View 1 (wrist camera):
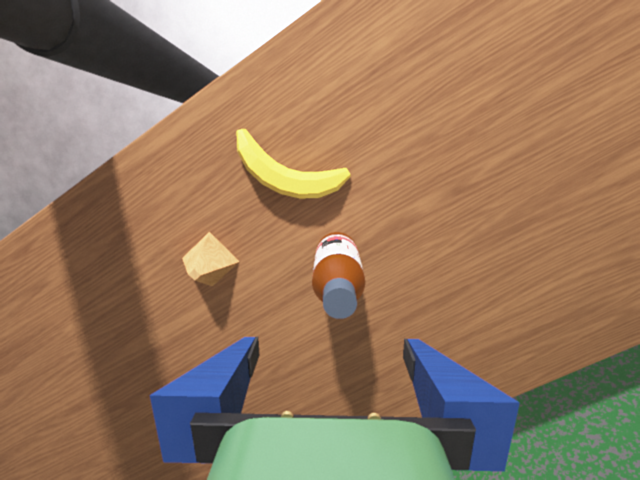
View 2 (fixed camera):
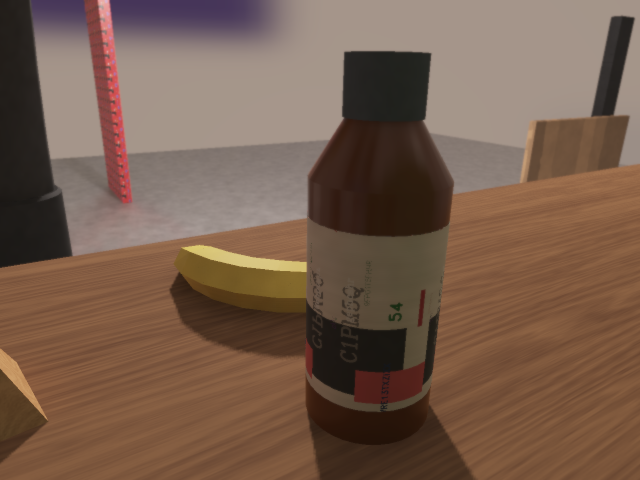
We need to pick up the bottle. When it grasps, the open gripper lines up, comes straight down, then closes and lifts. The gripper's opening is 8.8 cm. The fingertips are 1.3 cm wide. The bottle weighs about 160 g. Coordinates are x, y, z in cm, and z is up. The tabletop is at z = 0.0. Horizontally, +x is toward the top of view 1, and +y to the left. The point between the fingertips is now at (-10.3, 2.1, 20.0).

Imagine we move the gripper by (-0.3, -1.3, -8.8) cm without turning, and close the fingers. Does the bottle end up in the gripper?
Yes.

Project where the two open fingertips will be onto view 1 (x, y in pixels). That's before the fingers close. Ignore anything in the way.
(296, 288) and (394, 289)

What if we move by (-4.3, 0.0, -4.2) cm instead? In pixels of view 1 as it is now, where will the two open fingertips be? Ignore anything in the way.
(274, 359) and (386, 360)

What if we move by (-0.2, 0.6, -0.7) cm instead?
(252, 341) and (391, 342)

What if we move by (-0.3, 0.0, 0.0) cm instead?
(259, 349) and (402, 351)

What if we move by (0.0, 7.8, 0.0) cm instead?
(134, 343) and (274, 344)

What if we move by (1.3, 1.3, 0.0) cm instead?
(236, 326) and (382, 328)

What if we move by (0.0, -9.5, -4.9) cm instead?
(397, 308) and (515, 309)

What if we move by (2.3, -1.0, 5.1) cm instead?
(251, 373) and (458, 376)

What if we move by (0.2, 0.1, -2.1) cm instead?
(265, 324) and (394, 325)
